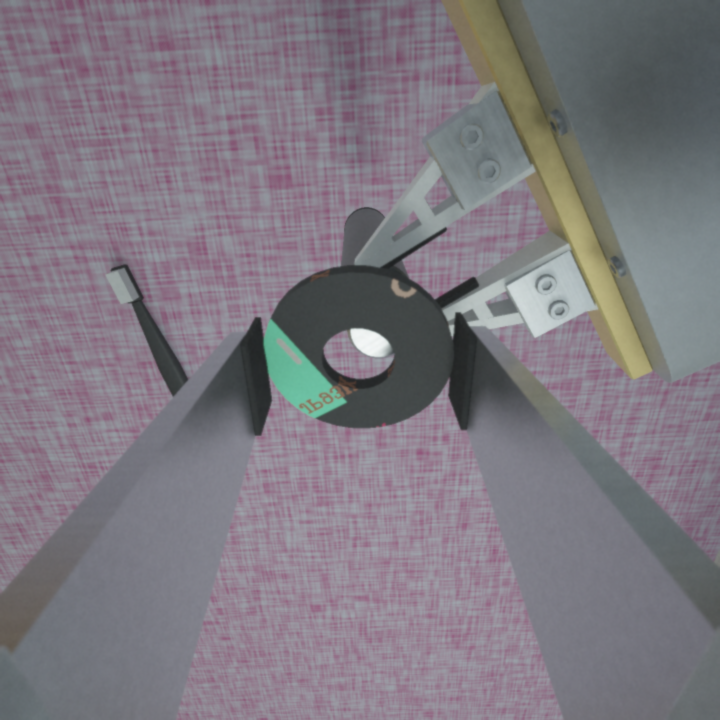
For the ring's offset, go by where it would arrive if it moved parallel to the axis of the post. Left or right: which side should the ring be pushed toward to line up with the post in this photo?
right
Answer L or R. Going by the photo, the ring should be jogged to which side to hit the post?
R
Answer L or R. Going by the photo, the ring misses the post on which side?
L
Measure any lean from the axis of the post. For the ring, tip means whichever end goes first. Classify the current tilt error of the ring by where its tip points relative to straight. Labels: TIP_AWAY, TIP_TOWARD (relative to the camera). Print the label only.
TIP_TOWARD
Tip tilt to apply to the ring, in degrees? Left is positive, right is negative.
+4°
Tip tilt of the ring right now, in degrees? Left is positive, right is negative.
-4°
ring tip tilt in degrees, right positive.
4
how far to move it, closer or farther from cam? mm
closer, 3 mm
